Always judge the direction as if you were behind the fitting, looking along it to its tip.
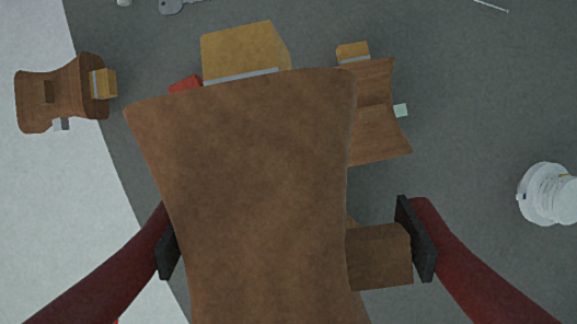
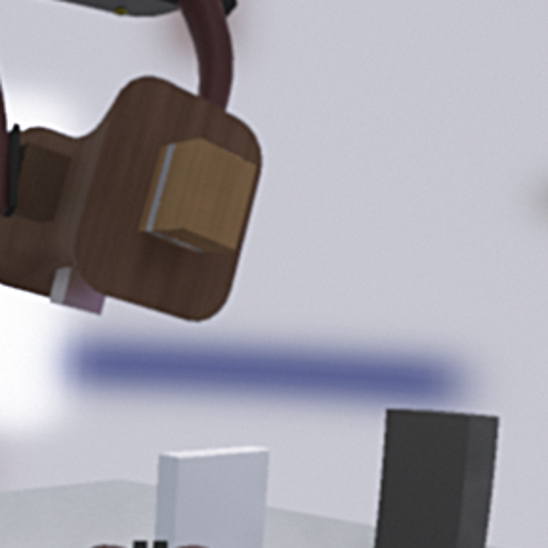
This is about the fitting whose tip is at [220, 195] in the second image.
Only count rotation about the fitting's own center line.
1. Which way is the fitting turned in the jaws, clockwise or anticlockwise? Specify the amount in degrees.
anticlockwise, 9°
